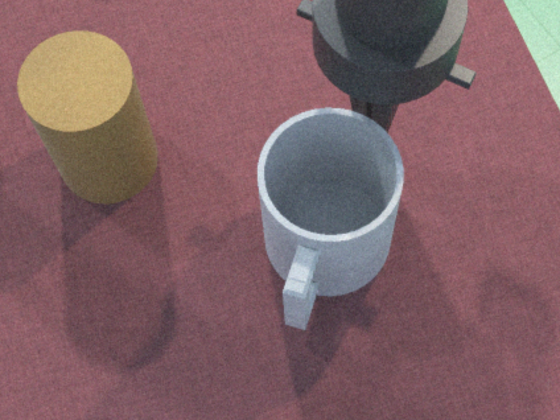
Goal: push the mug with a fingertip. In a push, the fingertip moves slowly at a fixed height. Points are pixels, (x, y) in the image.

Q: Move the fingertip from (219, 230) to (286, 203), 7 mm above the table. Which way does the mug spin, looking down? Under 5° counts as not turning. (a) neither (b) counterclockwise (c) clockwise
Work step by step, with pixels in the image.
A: In the image, it goes mostly right.
The center of mass is at (325, 220). Projected to the push's height, it's at (324, 241).
The push's line passes above the center of mass.
Pushing right, above the center of mass, turns it clockwise.
Answer: c
